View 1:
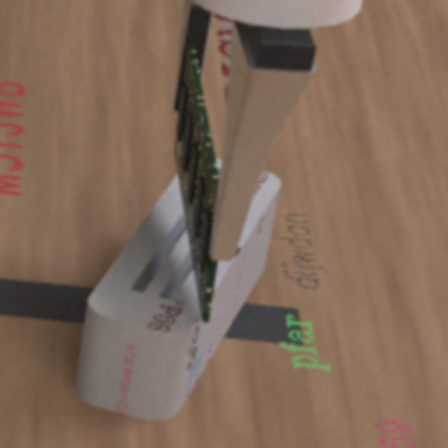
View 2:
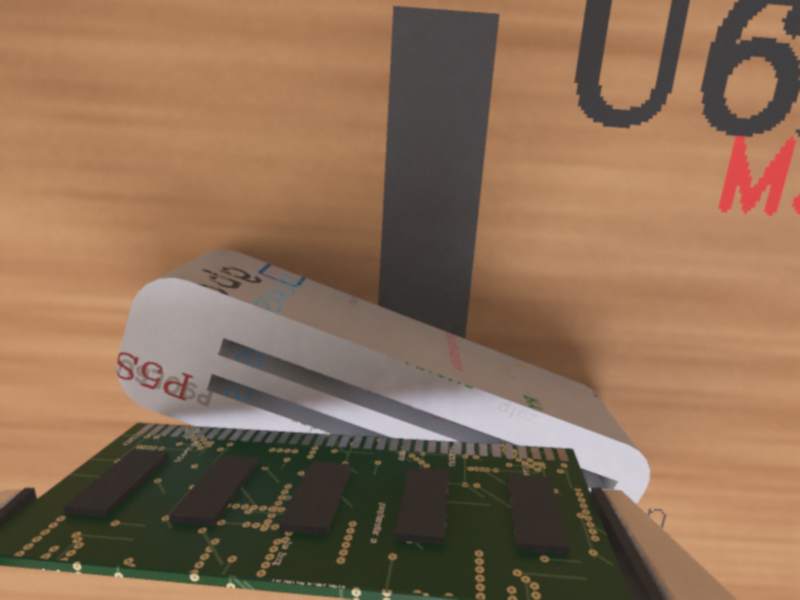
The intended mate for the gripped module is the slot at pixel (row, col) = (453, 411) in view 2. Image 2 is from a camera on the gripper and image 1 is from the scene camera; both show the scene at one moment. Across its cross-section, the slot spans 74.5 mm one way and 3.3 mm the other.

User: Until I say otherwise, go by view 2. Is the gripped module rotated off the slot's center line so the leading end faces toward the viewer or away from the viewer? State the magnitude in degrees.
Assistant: away, 2°

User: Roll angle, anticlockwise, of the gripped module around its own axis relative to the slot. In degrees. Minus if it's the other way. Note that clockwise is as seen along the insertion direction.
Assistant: +22

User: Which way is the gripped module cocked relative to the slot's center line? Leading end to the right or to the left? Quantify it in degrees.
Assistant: right, 7°

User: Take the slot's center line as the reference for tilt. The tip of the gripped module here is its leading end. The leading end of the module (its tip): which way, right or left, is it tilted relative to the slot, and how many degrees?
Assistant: Right, 7°

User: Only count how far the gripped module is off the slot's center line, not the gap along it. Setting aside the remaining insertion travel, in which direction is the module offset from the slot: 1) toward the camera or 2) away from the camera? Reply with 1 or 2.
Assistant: 1

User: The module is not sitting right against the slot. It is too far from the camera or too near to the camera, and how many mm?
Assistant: Too near to the camera, by 5.3 mm.
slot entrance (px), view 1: [208, 234]
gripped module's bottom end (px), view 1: [190, 233]
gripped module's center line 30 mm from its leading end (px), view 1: [205, 127]
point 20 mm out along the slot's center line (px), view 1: [221, 160]
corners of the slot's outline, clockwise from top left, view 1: [240, 173], [253, 176], [172, 300], [158, 297]
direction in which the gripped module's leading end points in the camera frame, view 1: [0.01, 0.79, 0.62]
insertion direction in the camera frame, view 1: [-0.05, 0.85, 0.53]
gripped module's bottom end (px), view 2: [345, 438]
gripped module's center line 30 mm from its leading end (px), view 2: [281, 580]
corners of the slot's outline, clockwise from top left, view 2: [211, 373], [600, 511], [591, 524], [206, 390]
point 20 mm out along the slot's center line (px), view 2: [412, 535]
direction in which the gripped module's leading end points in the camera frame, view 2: [0.11, -0.24, 0.96]
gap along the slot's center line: 5.4 mm
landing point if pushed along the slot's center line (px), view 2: [349, 421]
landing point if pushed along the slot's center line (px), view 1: [187, 253]

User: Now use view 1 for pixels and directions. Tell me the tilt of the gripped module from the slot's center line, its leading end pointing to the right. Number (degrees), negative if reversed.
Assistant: +1

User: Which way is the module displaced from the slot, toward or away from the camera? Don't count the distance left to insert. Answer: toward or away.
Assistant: toward

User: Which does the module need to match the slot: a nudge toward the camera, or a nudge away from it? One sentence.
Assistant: It needs a nudge away from the camera.
